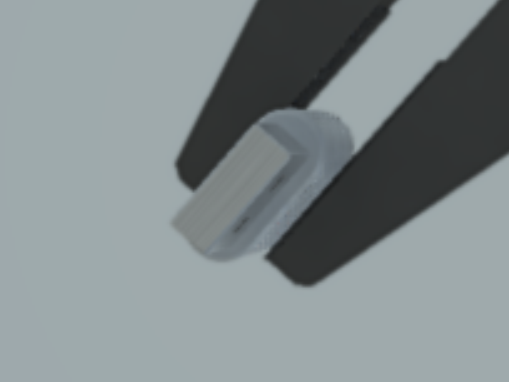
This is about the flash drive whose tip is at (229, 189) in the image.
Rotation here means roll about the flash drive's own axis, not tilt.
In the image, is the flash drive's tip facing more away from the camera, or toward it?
Toward
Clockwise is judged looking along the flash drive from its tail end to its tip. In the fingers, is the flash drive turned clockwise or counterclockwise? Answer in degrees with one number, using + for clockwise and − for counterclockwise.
0.5
